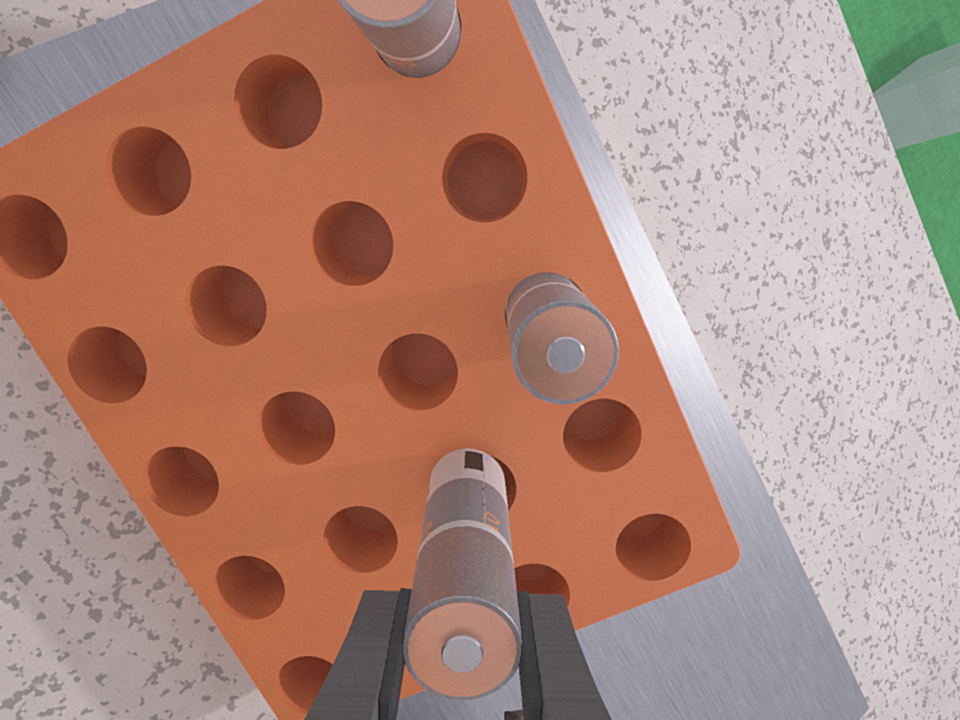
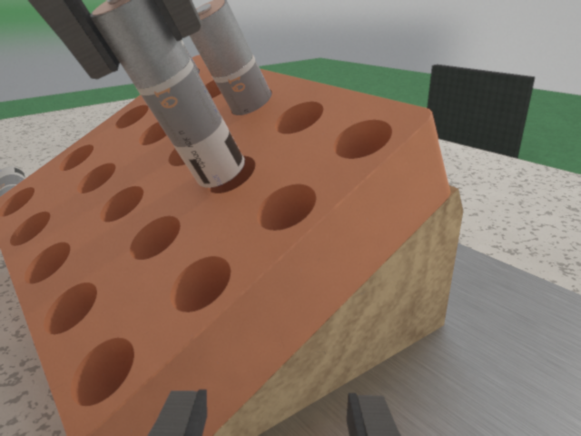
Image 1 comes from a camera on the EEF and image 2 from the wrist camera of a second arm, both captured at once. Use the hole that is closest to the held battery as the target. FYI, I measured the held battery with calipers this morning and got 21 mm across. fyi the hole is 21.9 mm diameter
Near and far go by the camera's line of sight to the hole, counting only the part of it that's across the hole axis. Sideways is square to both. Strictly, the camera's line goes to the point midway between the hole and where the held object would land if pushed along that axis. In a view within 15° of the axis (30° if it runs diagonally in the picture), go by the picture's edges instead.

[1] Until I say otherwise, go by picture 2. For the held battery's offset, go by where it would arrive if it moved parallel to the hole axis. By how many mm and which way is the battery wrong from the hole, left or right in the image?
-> 2 mm left
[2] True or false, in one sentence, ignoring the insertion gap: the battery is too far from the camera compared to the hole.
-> True, it is too far from the camera.
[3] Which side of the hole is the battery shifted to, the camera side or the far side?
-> The far side, 3 mm.
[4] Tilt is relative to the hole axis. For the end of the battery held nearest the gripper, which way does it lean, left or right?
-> right
